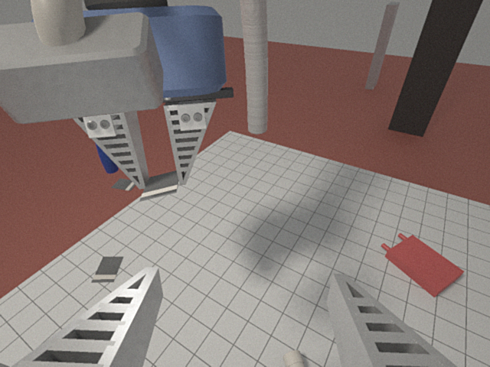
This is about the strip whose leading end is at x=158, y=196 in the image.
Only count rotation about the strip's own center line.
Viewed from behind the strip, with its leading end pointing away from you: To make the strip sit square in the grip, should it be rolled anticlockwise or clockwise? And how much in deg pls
anticlockwise, 9.4°

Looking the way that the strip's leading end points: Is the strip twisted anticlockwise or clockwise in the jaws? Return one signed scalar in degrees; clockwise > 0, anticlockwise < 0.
+9.4
